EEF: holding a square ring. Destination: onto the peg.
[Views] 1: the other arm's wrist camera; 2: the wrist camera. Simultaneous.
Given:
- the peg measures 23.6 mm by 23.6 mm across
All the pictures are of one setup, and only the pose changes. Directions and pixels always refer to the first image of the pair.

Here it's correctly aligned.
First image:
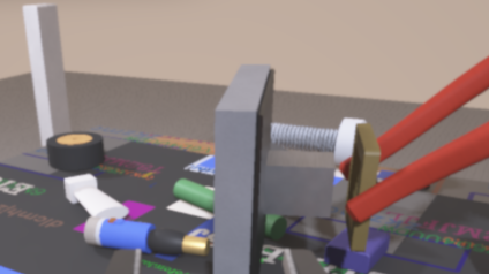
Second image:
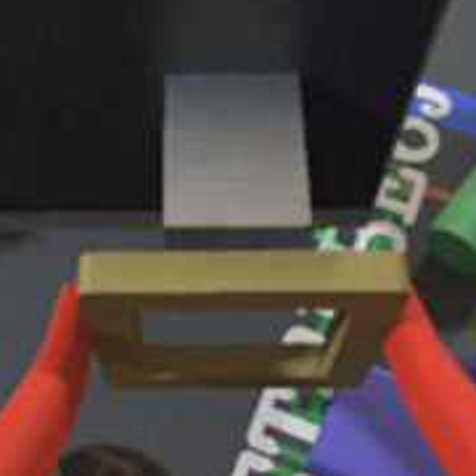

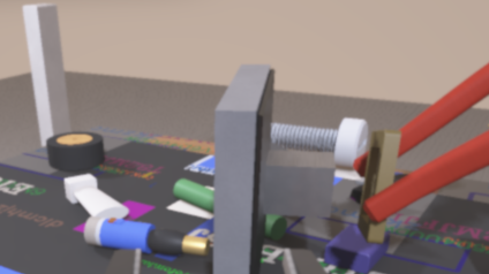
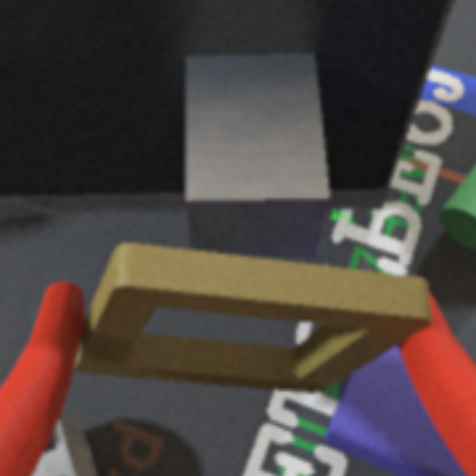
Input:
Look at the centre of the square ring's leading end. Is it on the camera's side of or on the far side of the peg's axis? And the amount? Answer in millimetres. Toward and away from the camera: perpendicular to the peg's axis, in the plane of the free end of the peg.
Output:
camera's side, 5 mm
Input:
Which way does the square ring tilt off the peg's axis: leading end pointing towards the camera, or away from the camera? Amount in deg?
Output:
away, 1°

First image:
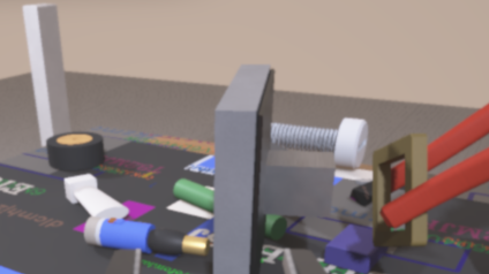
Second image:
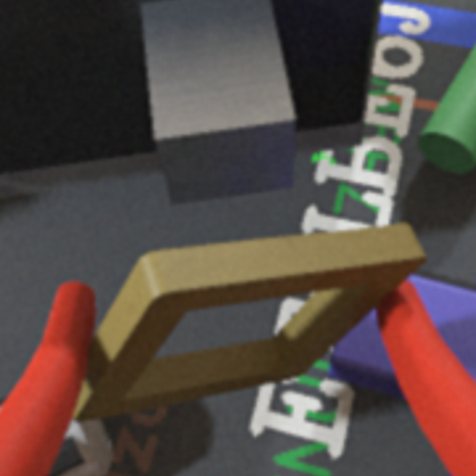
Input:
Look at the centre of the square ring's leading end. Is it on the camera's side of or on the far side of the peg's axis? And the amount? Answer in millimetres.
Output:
camera's side, 2 mm
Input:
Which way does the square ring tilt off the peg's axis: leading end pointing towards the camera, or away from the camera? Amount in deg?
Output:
towards, 11°
